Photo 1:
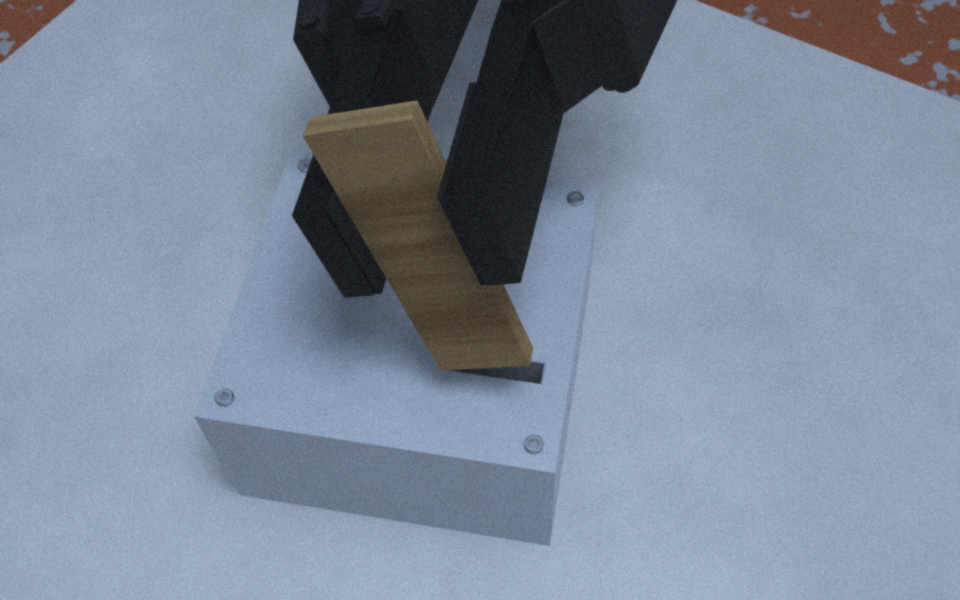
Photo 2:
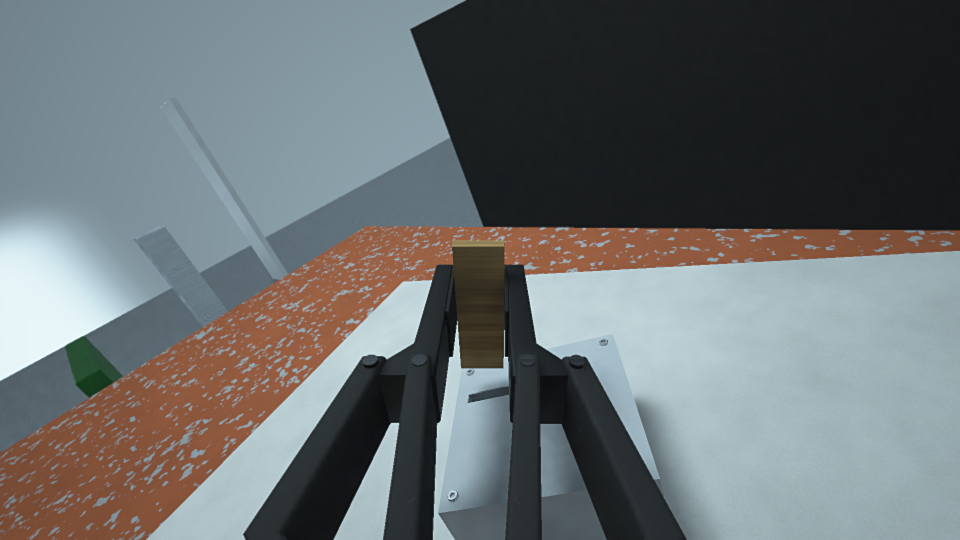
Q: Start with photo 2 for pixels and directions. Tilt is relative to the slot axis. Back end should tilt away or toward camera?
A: away

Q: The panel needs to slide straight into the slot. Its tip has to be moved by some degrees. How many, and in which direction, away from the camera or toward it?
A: 12 degrees, toward the camera.

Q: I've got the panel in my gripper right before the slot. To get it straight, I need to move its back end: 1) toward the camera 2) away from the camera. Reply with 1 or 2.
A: 2

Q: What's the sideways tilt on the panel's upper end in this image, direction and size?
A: Right, 15°

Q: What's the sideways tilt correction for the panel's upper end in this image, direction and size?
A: Left, 15°

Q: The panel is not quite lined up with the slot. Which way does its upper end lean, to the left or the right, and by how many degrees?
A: To the right, 15°

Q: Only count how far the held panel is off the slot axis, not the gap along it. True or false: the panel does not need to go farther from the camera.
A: True

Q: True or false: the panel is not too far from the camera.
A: False

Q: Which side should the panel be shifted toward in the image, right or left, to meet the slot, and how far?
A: Left, 2.9 mm

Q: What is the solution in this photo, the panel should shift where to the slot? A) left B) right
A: A

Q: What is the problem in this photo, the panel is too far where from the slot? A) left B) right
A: B
